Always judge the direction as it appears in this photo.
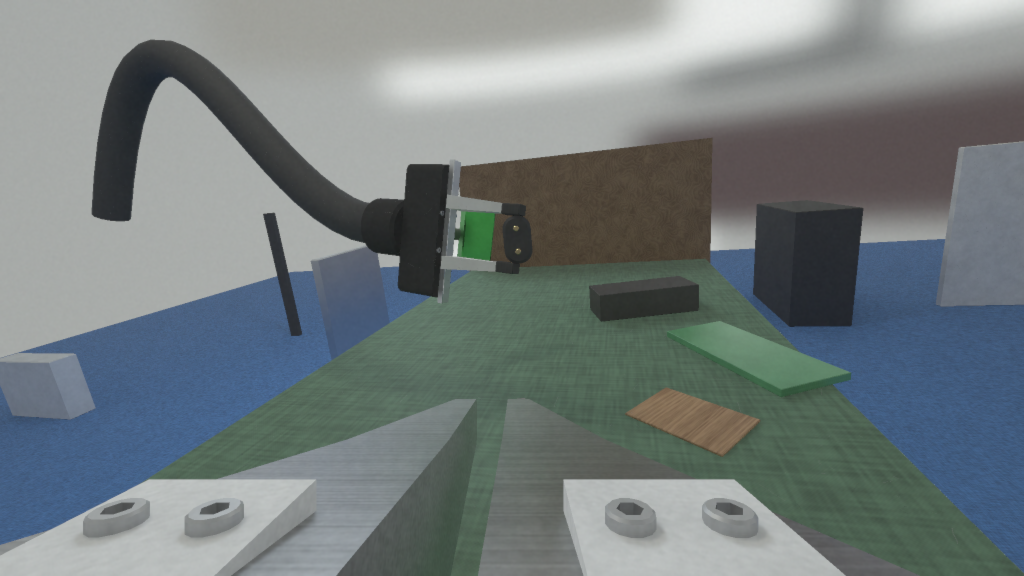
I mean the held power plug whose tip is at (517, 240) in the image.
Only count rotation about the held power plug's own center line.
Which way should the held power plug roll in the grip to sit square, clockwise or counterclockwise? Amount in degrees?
11.2° clockwise
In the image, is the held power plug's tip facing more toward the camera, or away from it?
Toward
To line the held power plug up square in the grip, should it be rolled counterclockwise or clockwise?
Clockwise
